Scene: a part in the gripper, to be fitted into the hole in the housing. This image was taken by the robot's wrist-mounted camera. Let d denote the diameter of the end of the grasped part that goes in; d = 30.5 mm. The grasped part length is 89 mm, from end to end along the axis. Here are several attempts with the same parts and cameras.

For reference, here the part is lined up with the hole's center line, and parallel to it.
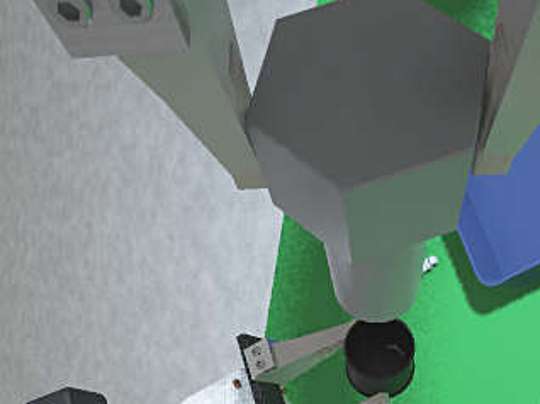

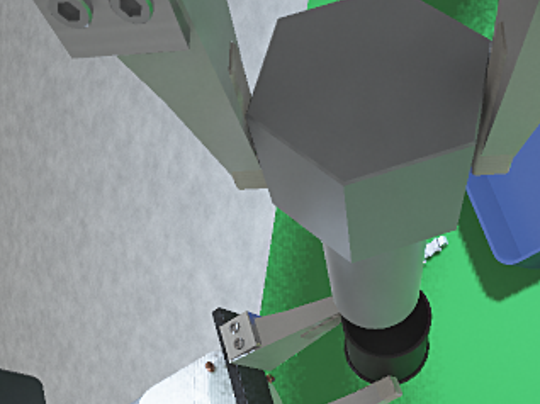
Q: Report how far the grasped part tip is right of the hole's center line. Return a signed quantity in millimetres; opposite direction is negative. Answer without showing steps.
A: -3.7
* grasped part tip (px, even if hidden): (375, 291)

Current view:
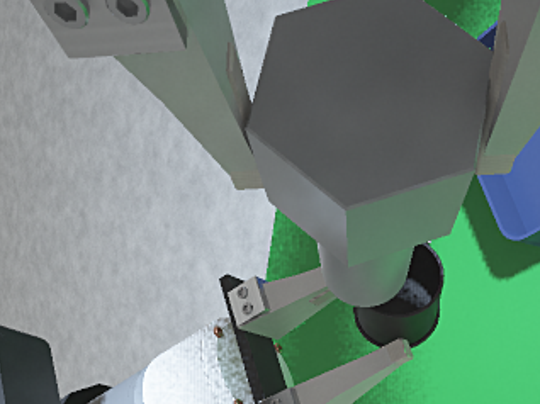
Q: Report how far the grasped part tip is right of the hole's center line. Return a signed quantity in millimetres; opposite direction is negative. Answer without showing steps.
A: -12.1
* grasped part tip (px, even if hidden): (364, 267)
